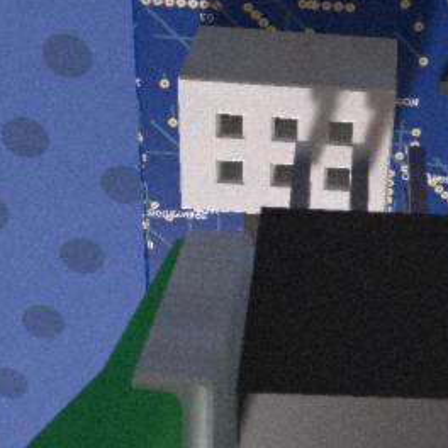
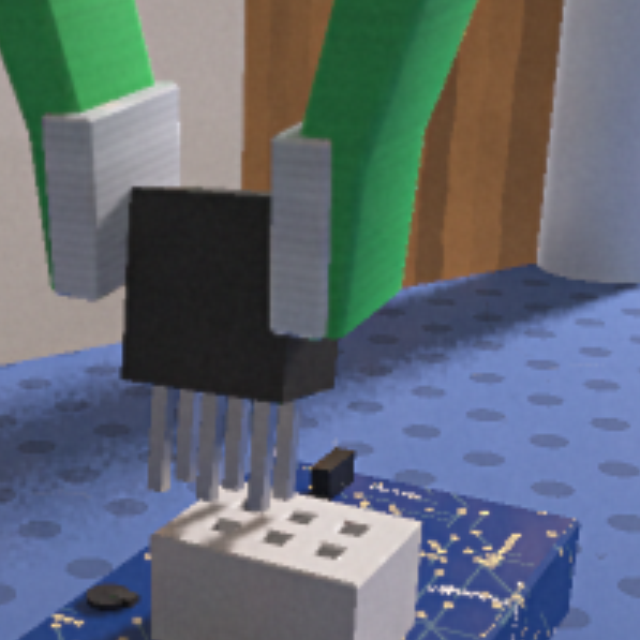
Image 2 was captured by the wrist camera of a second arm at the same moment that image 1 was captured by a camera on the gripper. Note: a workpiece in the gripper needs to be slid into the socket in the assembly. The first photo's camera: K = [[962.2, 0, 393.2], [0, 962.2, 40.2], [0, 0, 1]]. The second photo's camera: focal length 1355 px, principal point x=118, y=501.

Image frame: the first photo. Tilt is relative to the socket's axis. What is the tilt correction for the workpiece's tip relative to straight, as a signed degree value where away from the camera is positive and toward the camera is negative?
+9°
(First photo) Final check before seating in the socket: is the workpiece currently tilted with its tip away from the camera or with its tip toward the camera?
It is tilted with its tip 9° toward the camera.
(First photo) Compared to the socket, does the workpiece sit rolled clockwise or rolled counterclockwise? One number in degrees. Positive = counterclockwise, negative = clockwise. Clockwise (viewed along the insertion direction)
0
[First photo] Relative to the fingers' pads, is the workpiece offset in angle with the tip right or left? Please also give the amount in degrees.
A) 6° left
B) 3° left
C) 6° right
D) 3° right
B
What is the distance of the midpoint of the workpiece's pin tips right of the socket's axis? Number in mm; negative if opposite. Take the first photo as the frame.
11.0
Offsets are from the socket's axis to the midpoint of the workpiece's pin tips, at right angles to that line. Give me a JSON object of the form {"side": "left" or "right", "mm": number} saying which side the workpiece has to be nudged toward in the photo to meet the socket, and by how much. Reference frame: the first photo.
{"side": "left", "mm": 11.0}
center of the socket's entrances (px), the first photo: x=285, y=152
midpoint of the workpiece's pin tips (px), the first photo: x=358, y=170
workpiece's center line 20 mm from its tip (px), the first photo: x=356, y=279
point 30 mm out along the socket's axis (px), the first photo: x=258, y=291
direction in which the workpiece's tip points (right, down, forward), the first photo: [-0.01, -0.59, 0.81]
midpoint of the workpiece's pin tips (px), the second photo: x=220, y=494
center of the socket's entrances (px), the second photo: x=287, y=526
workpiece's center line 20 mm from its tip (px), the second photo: x=229, y=355
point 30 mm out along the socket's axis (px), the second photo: x=295, y=319
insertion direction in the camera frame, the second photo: [0.02, 0.91, 0.41]
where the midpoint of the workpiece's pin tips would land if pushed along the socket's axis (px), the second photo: x=220, y=509
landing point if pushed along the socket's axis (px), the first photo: x=359, y=160
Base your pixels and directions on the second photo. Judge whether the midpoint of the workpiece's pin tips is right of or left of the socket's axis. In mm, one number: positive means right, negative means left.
-9.6
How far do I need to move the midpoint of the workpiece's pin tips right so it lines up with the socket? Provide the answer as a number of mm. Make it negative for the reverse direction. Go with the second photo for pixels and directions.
9.6
